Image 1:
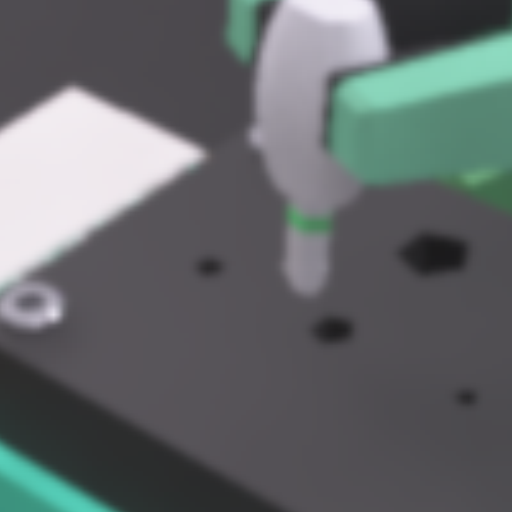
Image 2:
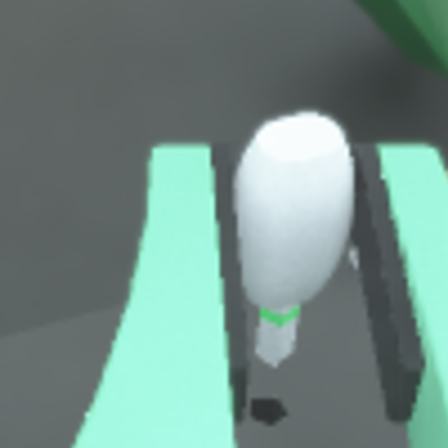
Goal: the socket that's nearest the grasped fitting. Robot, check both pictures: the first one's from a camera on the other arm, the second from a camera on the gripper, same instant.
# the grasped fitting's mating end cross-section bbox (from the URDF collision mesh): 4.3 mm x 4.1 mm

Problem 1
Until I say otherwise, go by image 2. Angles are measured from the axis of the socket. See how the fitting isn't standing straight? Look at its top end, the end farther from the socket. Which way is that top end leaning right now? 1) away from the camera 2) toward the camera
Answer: 2

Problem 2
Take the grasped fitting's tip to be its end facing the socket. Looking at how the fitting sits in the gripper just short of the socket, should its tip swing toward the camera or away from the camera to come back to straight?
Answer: Its tip should swing 6° toward the camera.

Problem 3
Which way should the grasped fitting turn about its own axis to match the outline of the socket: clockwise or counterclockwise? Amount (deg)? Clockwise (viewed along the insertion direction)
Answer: Unclear from this view: probably between 17° clockwise and 12° counterclockwise. A closer look or another angle would help.

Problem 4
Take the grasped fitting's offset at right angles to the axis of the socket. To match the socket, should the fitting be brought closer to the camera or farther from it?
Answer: Closer

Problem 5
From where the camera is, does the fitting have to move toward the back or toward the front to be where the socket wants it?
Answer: front

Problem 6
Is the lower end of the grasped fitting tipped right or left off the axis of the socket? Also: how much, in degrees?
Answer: Left, 1°
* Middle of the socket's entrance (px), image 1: (332, 329)
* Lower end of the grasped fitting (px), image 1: (306, 288)
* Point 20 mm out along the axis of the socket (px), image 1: (327, 167)
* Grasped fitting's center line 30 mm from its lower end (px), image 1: (327, 27)
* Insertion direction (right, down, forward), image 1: [0.11, 0.83, 0.55]
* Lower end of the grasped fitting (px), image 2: (272, 357)
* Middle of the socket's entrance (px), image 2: (267, 410)
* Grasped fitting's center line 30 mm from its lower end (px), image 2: (297, 159)
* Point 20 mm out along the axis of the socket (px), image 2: (280, 278)
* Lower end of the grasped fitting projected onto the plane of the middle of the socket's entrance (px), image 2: (268, 394)
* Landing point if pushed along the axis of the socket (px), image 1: (307, 335)
